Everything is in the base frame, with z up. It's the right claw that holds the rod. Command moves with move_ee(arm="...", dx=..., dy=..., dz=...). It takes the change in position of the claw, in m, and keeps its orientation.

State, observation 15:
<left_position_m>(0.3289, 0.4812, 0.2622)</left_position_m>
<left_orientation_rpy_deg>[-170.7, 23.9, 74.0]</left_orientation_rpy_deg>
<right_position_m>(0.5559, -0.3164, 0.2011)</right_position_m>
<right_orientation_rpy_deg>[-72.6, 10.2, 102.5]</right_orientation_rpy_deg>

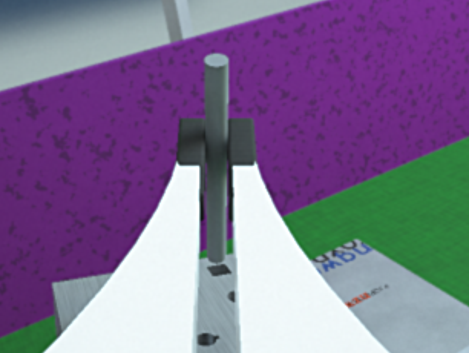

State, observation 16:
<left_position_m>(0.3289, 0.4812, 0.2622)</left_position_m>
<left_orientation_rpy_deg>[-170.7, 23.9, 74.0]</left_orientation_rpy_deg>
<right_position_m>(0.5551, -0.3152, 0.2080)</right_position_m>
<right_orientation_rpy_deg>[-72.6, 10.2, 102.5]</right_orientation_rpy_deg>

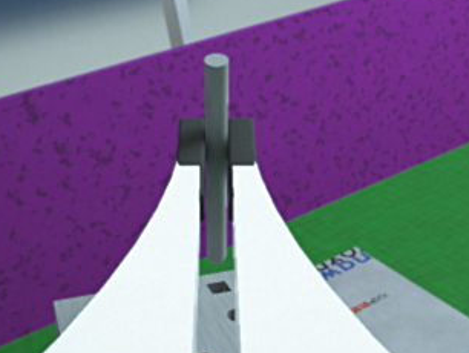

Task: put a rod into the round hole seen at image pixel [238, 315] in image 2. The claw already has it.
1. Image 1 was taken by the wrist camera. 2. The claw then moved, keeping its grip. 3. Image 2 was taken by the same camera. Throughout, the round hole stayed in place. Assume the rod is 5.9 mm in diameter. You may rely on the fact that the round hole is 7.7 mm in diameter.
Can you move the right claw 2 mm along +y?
move_ee(arm="right", dx=0.0000, dy=0.0020, dz=0.0000)
